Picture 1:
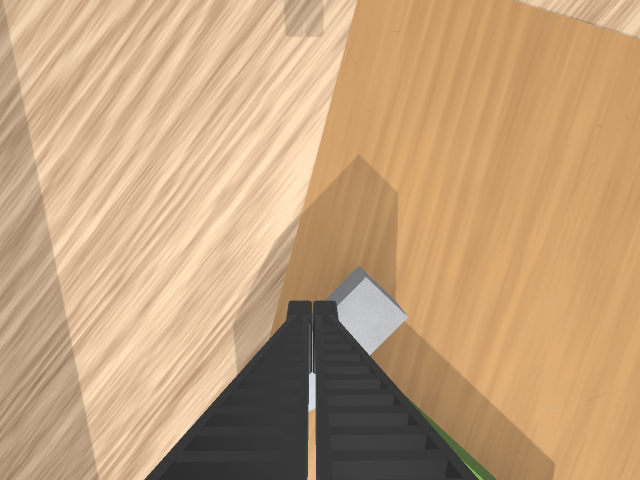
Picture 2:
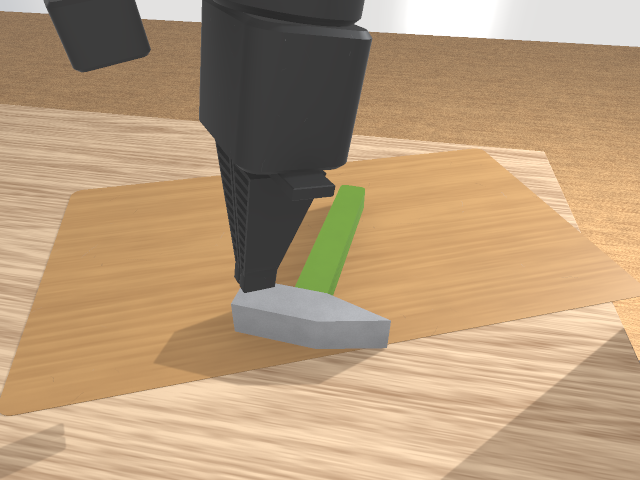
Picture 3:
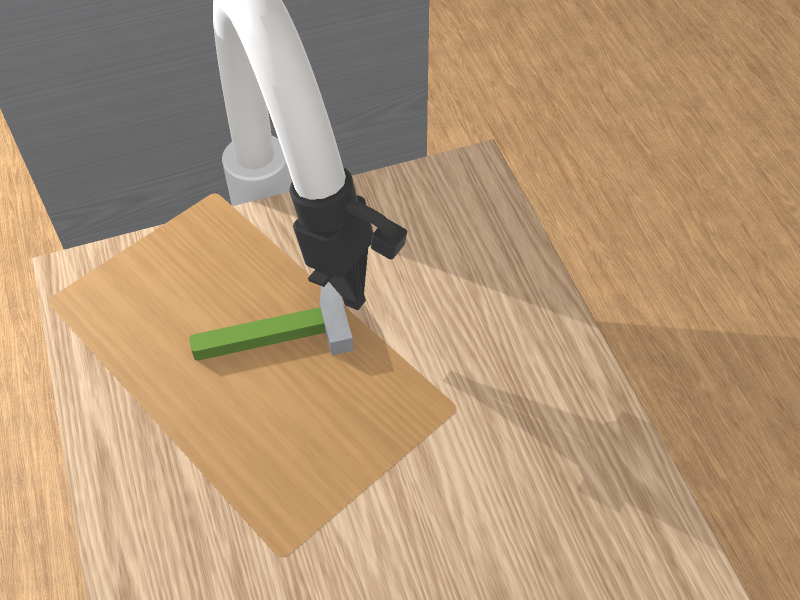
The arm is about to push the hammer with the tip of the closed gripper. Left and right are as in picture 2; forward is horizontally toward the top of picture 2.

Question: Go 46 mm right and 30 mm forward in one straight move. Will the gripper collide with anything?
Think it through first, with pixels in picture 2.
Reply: Path of the gripper's tip: (254, 281) to (330, 251)
Height above the table: 62 mm to 62 mm
Nothing is in the way.
Answer: No.
